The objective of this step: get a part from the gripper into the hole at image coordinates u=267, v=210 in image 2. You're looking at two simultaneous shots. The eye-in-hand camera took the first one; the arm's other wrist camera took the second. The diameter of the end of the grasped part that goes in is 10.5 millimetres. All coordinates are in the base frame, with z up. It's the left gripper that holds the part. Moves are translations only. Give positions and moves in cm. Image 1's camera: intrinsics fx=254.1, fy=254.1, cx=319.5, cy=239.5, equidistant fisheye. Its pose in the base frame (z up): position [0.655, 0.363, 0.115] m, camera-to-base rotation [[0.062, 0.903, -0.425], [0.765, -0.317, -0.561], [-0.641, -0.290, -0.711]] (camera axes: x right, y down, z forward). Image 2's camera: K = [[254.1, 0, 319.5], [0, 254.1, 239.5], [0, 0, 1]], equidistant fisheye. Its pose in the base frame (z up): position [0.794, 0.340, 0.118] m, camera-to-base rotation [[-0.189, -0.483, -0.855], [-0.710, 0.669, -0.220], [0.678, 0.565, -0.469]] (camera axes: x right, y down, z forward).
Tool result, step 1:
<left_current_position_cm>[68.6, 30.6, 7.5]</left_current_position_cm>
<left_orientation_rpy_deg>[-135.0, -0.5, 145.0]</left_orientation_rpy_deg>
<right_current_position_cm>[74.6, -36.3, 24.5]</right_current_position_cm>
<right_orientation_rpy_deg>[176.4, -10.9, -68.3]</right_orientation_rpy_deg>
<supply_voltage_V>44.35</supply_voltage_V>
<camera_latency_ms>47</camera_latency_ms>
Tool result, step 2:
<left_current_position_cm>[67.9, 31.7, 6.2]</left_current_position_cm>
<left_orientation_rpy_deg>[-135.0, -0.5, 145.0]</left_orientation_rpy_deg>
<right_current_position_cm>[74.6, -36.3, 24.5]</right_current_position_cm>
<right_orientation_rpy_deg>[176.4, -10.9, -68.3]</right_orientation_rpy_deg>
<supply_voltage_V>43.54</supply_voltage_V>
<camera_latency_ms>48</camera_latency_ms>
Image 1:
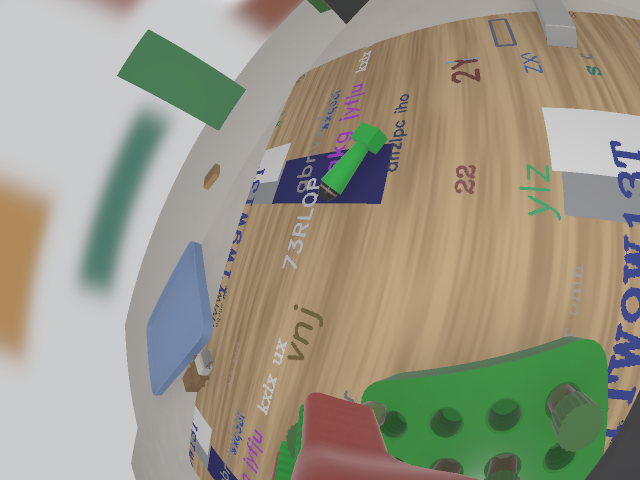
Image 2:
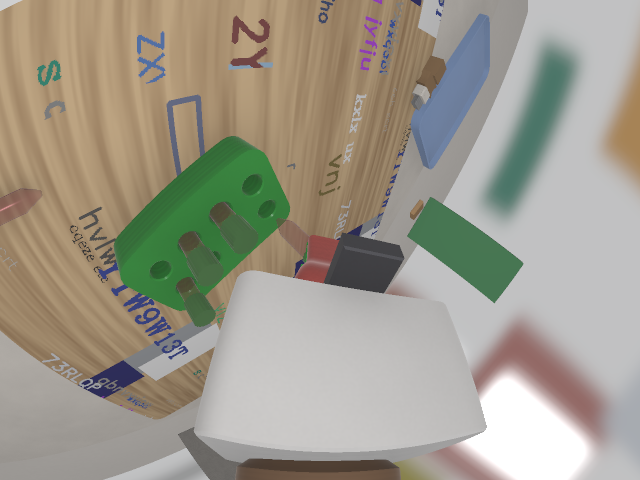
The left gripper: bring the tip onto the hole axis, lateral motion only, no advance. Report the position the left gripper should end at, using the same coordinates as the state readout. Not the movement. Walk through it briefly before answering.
Now at [67.9, 31.7, 6.2]
Move by [0.8, 0.1, 0.0]
x: 67.9 + 0.8 = 68.7
y: 31.7 + 0.1 = 31.8
z: 6.2 + 0.0 = 6.2
Answer: [68.7, 31.8, 6.2]
